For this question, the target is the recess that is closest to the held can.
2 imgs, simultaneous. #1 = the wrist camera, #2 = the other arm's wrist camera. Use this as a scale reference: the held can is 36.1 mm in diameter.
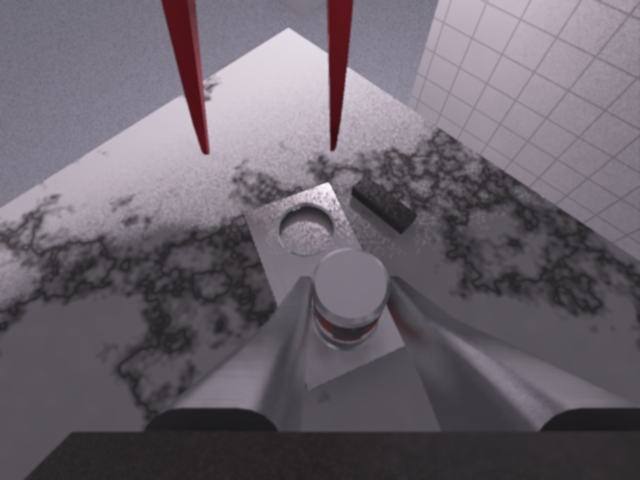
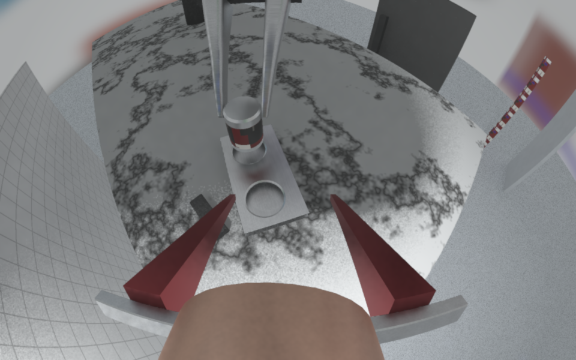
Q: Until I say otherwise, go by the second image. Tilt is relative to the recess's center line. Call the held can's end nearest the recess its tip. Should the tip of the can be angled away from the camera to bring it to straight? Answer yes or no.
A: no

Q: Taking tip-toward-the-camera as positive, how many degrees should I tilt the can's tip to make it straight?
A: 3.0 degrees

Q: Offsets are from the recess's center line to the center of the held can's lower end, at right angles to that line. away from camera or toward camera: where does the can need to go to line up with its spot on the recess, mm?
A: toward camera, 1.0 mm
